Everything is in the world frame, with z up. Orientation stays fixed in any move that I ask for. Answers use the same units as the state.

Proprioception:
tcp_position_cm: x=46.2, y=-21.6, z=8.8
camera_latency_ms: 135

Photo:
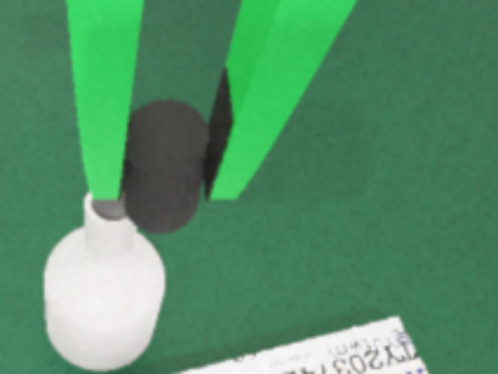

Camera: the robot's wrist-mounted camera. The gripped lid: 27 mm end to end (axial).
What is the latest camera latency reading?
135 ms
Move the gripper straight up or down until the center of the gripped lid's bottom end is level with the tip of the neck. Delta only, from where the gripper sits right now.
x=0.0, y=0.0, z=-0.3
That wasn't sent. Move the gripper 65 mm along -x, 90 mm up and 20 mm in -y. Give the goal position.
x=39.7, y=-23.6, z=17.8
